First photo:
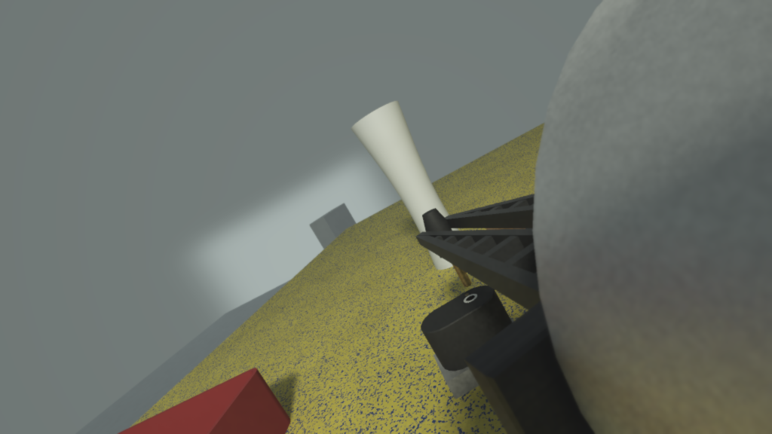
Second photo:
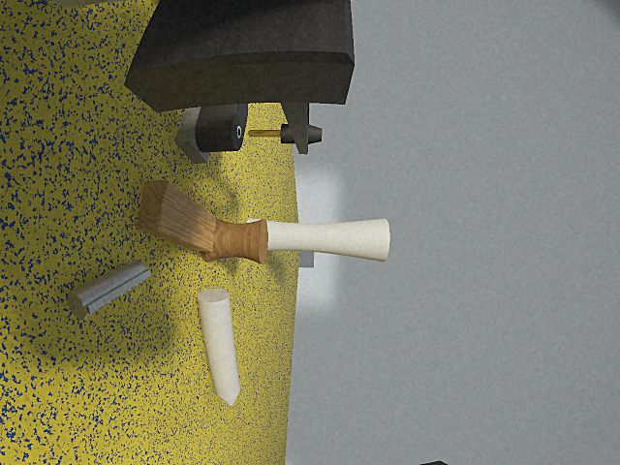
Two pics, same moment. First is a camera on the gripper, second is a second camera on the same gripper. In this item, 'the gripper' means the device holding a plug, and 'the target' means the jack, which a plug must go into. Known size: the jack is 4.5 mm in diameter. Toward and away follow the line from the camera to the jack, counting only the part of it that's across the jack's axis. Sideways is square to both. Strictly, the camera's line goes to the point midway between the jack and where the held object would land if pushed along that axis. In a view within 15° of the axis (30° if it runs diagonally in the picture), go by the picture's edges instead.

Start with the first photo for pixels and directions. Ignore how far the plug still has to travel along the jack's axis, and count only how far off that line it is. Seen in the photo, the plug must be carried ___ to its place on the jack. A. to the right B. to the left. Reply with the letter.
B
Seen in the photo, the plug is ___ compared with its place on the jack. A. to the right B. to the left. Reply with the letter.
A
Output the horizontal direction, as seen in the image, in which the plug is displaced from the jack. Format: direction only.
right
